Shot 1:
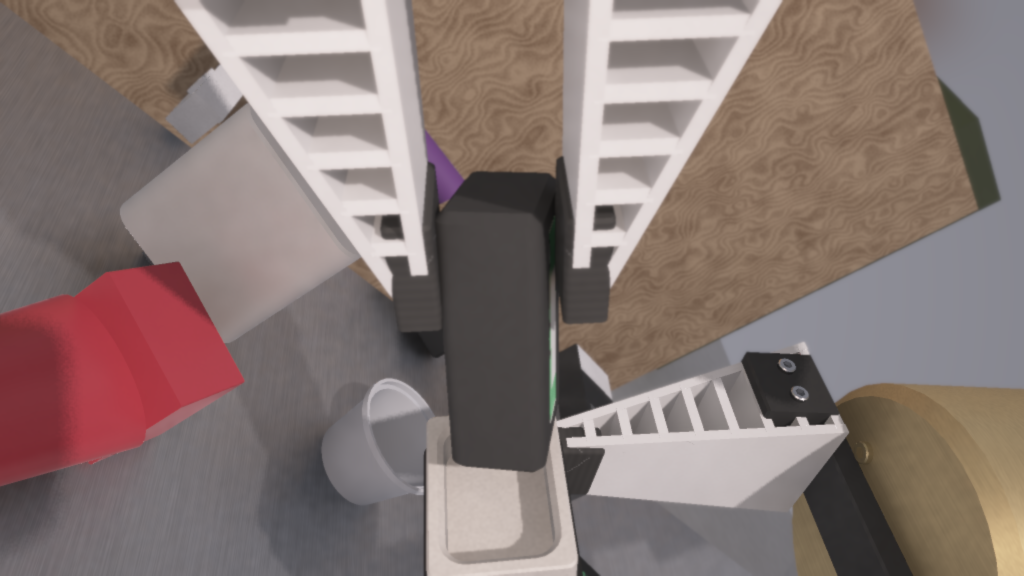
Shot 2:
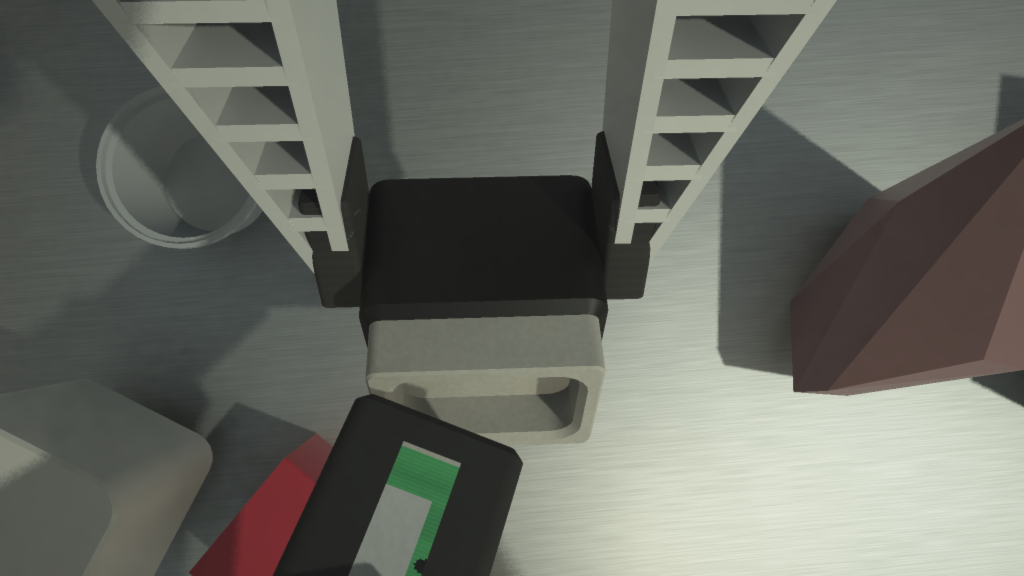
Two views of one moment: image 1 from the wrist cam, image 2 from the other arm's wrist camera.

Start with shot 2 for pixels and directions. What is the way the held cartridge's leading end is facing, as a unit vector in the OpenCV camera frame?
[0.28, -0.77, 0.58]
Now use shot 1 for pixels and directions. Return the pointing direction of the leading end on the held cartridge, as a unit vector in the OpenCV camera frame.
[0.03, 0.91, 0.42]
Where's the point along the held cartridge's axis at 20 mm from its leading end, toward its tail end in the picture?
(505, 330)
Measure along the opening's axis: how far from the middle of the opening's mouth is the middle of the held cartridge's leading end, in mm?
5 mm
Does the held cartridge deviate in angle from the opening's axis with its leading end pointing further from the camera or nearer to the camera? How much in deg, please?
19° nearer
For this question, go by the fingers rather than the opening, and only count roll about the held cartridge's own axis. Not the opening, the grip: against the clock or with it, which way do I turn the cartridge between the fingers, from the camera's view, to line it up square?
against
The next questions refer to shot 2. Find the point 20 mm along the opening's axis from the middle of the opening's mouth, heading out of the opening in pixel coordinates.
(491, 557)
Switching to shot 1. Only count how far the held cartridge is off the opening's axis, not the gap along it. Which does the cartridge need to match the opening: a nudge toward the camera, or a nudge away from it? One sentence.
It needs a nudge toward the camera.
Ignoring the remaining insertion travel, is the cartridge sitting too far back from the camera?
Yes.
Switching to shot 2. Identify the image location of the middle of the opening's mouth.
(487, 413)
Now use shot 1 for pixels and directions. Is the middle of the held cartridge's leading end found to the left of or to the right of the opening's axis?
Right
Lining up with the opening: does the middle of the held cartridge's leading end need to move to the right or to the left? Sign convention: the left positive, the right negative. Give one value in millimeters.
+3
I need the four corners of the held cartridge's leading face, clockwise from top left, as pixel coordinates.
(484, 398), (551, 403), (537, 472), (459, 466)
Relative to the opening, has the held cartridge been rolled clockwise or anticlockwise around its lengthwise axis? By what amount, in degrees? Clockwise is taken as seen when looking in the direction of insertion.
14° clockwise
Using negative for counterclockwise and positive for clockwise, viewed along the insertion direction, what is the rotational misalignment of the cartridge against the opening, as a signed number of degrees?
+14°
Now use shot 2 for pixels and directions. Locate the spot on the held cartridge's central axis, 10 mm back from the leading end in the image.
(409, 508)
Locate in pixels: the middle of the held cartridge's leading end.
(435, 439)
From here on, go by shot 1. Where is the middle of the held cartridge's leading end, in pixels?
(508, 432)
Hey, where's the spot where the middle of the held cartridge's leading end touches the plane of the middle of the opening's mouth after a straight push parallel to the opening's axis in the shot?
(509, 449)
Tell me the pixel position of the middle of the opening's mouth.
(496, 484)
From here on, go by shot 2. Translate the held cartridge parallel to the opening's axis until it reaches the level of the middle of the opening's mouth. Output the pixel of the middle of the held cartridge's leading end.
(436, 406)
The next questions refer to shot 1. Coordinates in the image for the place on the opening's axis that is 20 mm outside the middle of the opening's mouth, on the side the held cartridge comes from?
(491, 413)
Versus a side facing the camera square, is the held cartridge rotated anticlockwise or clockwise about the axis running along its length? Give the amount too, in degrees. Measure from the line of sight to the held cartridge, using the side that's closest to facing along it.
11° clockwise
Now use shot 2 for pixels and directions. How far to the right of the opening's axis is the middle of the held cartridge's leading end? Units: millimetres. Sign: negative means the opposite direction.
-7
